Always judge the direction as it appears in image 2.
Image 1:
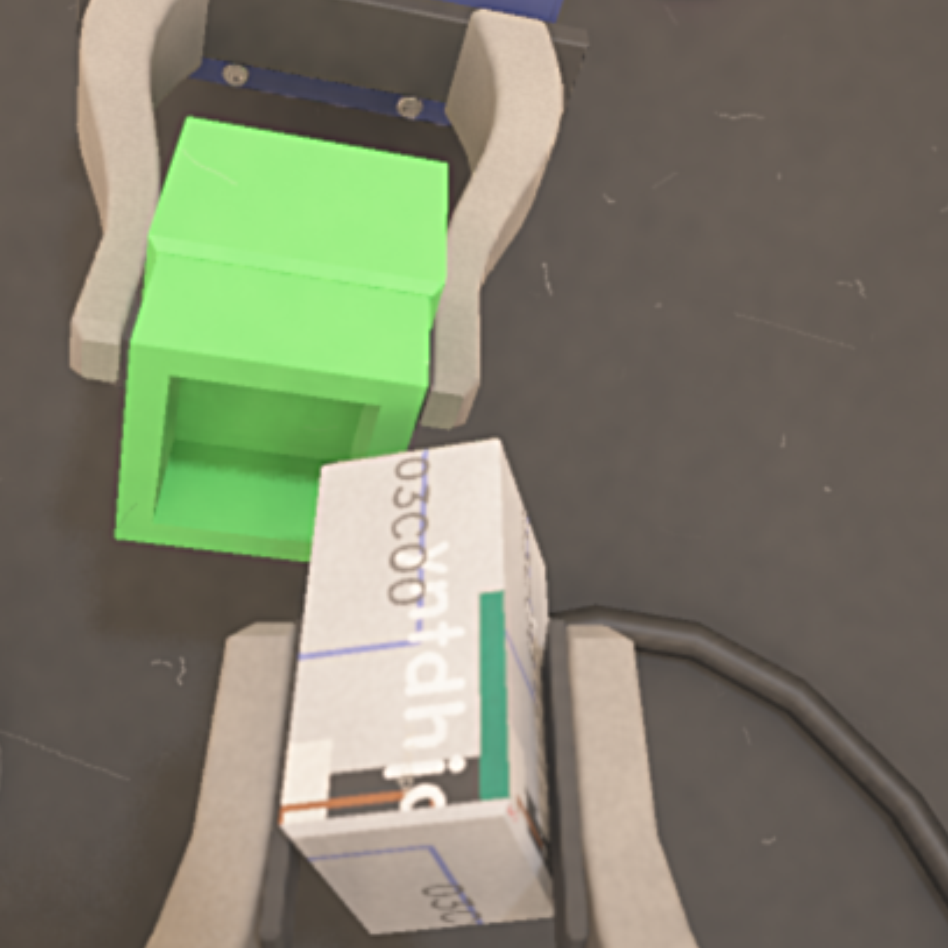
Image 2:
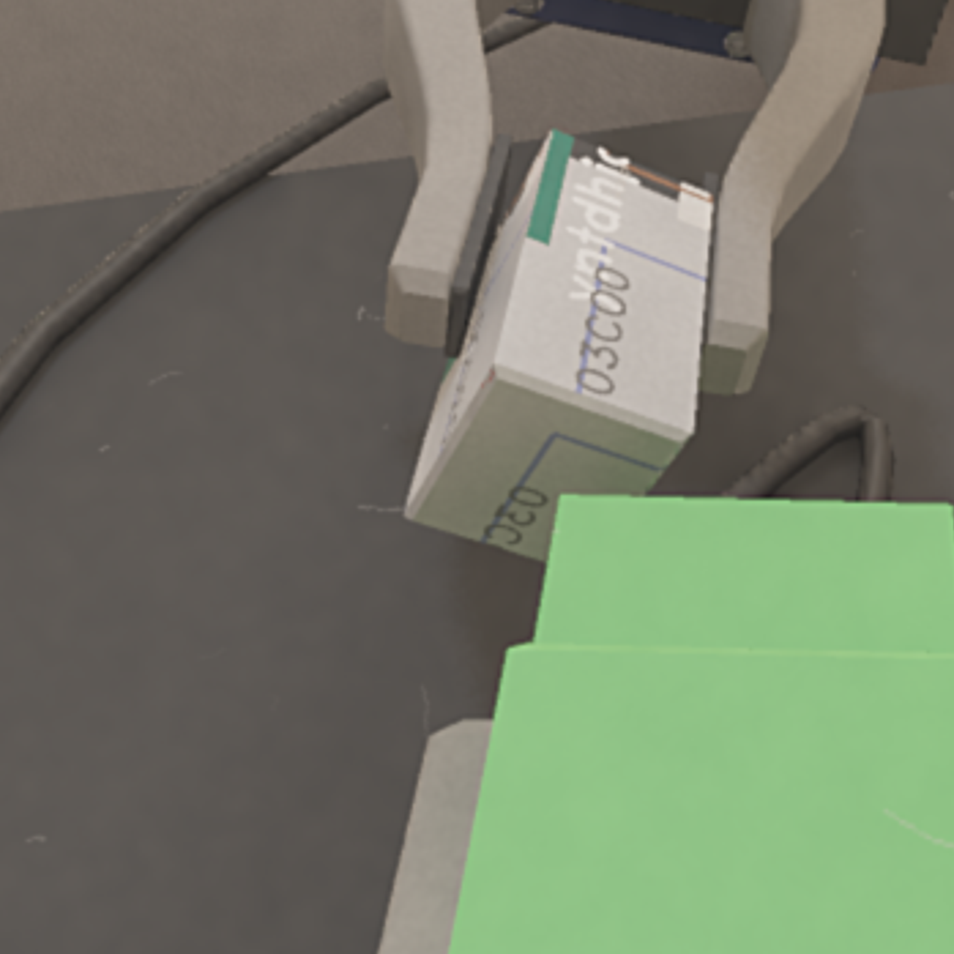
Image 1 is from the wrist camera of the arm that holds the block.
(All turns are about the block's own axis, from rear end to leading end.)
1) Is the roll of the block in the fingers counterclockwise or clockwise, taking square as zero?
Clockwise
